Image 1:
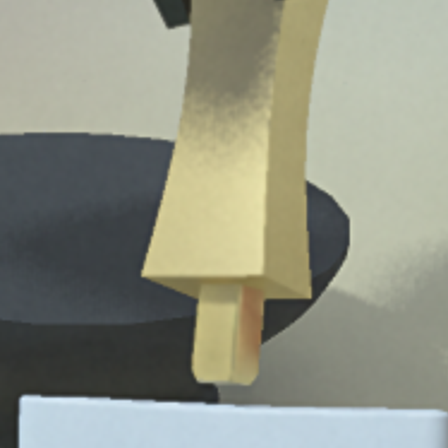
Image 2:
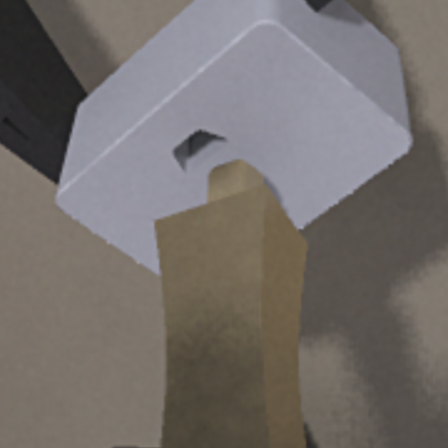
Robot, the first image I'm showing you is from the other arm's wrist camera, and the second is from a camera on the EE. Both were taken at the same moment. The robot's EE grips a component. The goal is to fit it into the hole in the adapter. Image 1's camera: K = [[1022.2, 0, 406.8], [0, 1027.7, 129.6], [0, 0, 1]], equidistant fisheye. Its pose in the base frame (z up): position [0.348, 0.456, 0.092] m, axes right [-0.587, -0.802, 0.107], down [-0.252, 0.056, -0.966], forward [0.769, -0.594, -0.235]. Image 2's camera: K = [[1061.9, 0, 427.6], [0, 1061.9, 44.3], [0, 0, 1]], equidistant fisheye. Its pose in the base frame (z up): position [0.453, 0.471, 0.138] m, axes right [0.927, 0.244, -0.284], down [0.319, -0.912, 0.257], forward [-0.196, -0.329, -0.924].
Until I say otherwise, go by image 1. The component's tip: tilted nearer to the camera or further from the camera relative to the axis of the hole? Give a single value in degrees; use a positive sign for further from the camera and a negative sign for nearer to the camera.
-5
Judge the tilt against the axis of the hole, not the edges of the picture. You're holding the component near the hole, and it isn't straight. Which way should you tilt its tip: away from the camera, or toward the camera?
away
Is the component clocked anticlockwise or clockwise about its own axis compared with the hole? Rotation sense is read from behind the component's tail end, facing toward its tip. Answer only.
clockwise
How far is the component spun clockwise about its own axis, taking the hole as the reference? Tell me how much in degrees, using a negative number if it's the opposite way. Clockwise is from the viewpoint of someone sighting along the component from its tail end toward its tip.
21
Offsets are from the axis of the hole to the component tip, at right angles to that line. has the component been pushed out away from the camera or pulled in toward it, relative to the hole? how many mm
pushed out away from the camera, 3.6 mm
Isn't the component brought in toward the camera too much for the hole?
No
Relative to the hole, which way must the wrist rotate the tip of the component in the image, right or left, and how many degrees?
Right, 3 degrees
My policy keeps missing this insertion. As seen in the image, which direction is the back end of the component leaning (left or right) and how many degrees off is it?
Right, 3 degrees
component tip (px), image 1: (219, 382)
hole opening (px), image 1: (234, 407)
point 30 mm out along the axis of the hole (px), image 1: (247, 58)
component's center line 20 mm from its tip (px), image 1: (240, 161)
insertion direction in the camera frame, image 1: [-0.01, 0.97, -0.26]
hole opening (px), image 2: (196, 149)
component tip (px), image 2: (231, 170)
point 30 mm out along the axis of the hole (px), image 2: (176, 380)
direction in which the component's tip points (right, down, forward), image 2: [-0.13, -0.64, 0.76]
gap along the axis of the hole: 2.1 mm
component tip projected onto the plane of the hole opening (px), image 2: (232, 157)
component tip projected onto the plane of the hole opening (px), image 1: (218, 406)
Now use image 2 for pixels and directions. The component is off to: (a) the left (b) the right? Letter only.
b
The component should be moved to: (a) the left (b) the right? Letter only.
a
